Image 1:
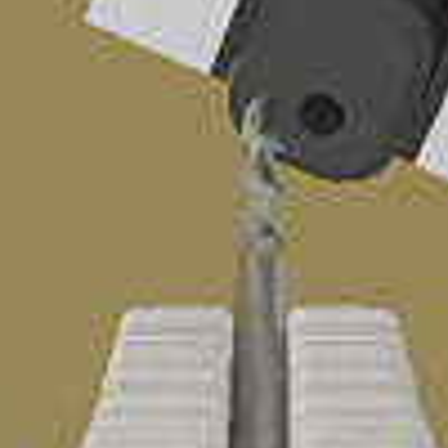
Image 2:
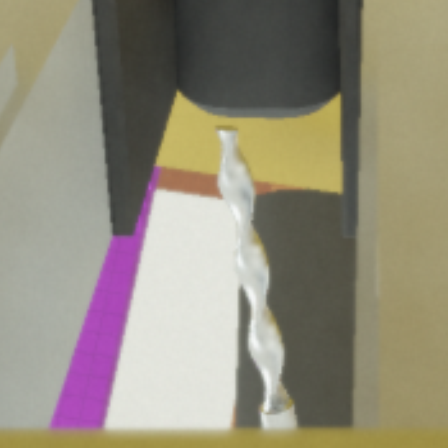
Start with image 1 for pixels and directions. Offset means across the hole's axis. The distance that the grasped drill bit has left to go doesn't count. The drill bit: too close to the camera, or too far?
Too close

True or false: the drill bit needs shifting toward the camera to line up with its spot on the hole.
False

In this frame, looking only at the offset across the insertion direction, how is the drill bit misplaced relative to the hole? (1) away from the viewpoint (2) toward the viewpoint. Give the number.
2

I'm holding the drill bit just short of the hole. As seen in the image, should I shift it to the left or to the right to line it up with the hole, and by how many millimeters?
To the right, 5.0 mm

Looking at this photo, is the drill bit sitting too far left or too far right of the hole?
It's sitting too far left.

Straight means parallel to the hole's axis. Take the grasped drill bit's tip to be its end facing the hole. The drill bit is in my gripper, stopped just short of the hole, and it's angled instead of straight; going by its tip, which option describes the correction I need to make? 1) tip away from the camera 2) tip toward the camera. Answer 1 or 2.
2

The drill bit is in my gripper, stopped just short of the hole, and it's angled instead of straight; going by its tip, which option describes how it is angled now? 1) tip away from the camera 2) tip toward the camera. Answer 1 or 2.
1

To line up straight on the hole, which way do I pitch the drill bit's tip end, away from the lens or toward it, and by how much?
Toward the lens, 7°

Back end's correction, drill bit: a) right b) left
b
